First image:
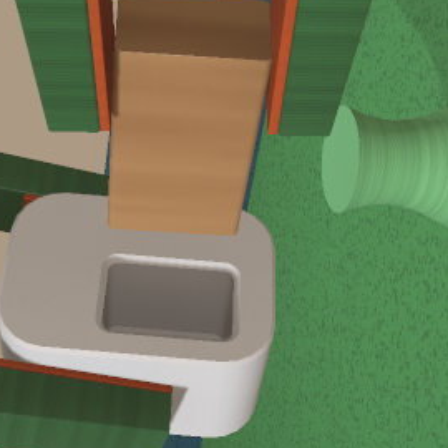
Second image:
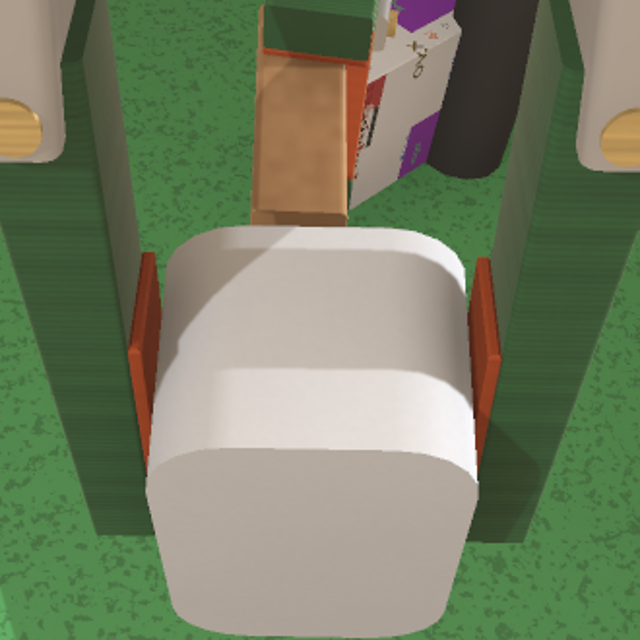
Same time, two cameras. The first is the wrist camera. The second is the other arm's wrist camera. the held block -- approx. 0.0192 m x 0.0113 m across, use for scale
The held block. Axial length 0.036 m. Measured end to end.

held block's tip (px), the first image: (173, 202)
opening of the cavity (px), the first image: (169, 296)
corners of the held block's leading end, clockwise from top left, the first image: (111, 169), (235, 177), (237, 236), (106, 229)
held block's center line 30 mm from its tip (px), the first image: (190, 59)
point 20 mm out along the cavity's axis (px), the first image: (176, 222)
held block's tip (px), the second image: (295, 266)
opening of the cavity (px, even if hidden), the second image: (347, 380)
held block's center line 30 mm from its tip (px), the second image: (298, 94)
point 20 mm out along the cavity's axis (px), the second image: (346, 247)
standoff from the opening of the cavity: 16.3 mm
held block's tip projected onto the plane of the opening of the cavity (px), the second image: (293, 376)
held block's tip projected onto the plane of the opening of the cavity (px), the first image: (167, 263)
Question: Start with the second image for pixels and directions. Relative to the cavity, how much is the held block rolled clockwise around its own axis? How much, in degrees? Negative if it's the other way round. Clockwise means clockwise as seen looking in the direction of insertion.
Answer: -2
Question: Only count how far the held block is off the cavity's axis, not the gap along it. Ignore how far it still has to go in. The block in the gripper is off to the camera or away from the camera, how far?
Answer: To the camera, 0.8 mm.
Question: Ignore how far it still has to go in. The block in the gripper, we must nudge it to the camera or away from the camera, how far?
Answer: Away from the camera, 0.8 mm.
